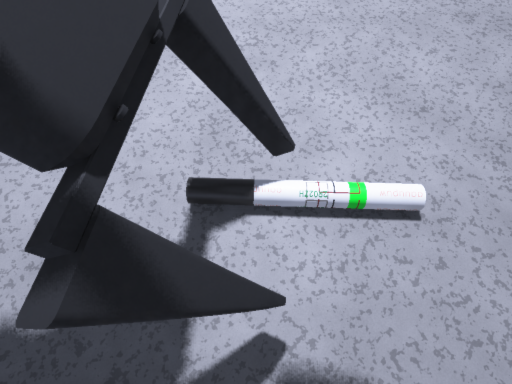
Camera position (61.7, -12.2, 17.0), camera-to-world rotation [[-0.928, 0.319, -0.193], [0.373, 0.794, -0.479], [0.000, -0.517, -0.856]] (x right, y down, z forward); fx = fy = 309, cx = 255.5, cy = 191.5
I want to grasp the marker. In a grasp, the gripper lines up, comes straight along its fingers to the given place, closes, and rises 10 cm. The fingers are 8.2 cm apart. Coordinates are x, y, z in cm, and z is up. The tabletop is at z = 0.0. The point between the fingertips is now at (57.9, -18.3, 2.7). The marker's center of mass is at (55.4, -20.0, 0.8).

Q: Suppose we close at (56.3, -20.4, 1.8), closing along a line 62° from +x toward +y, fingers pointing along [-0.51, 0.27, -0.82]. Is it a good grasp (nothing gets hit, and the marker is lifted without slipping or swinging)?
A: No.
